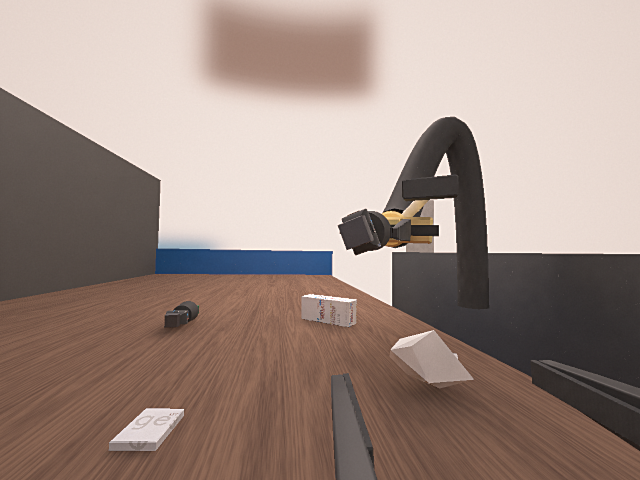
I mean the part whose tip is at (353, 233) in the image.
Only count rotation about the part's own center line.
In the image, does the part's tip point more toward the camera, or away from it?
toward
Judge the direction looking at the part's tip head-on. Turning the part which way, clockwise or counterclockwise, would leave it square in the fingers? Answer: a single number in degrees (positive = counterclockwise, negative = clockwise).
-22
